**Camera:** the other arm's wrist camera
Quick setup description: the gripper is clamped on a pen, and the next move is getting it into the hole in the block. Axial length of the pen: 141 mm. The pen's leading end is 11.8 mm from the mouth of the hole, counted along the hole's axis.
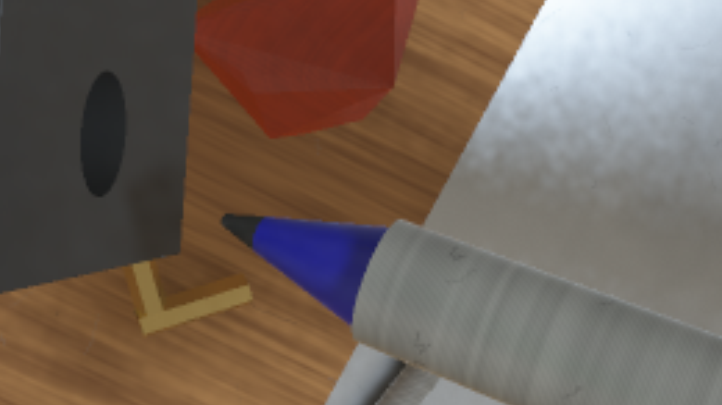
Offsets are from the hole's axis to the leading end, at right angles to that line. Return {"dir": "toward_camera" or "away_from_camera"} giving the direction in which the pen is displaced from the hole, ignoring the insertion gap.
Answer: {"dir": "toward_camera"}
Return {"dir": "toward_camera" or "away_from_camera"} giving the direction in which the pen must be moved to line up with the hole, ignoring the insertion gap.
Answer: {"dir": "away_from_camera"}
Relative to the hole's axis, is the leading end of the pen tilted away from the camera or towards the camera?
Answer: away
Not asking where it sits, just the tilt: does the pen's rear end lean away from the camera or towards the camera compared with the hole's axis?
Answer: towards
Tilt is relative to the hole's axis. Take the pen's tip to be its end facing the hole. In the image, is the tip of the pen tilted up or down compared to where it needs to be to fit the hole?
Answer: up
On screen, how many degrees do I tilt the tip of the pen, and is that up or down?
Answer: 14.6°, down
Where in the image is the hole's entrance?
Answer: (104, 133)
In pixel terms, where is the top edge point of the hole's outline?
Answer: (109, 71)
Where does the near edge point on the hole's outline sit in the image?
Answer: (80, 130)
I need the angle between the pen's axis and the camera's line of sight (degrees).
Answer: 70.8
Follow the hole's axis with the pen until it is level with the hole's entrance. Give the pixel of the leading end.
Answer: (91, 205)
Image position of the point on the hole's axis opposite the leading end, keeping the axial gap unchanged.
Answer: (235, 144)
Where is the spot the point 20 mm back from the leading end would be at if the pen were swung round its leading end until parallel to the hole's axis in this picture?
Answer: (477, 246)
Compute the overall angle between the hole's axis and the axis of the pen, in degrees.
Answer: 15.3
